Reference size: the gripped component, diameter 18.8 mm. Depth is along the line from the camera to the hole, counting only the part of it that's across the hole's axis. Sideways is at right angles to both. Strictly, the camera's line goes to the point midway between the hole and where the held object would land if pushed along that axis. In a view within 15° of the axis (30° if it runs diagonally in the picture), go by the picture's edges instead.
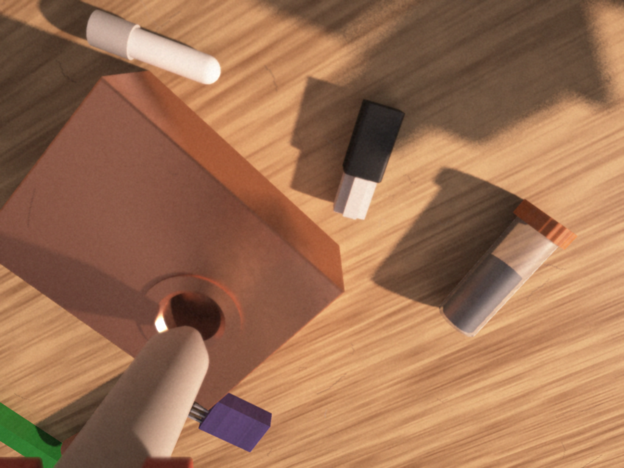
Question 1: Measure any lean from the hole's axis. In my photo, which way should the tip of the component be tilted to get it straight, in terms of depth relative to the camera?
Toward the camera
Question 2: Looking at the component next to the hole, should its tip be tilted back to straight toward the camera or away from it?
Its tip should be tilted back toward the camera.
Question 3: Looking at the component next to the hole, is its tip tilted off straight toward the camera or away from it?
Its tip is tilted off away from the camera.
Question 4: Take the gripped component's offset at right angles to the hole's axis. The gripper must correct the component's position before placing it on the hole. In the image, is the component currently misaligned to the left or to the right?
To the right
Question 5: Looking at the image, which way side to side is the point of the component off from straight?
Right
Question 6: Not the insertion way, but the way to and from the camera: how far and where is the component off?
1 mm too far from the camera
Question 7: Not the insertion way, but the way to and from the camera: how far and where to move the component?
1 mm closer to the camera
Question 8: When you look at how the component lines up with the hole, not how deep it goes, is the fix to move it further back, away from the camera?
No
